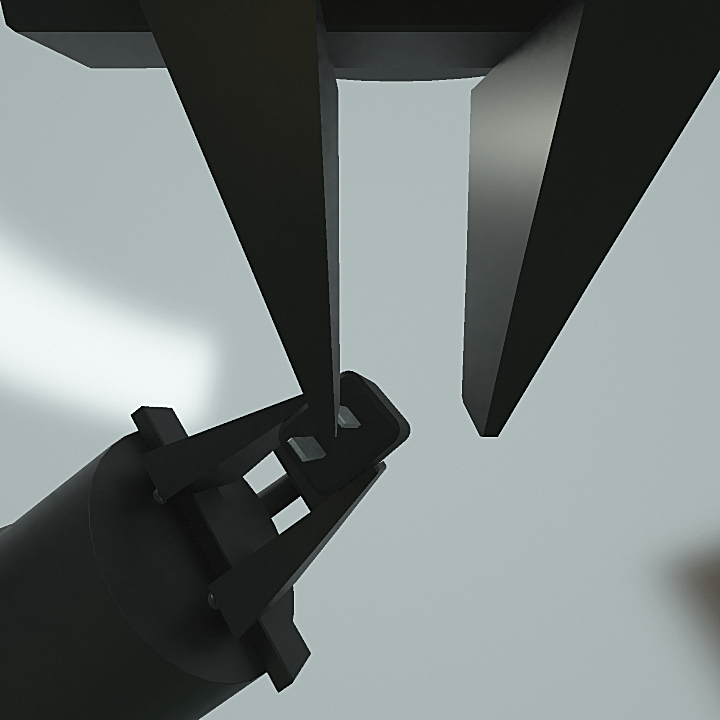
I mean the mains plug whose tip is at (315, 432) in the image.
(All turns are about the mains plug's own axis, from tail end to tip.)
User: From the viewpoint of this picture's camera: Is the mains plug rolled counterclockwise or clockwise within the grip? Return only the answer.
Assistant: counterclockwise
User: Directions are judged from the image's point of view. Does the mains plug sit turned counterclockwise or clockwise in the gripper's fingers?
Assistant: counterclockwise
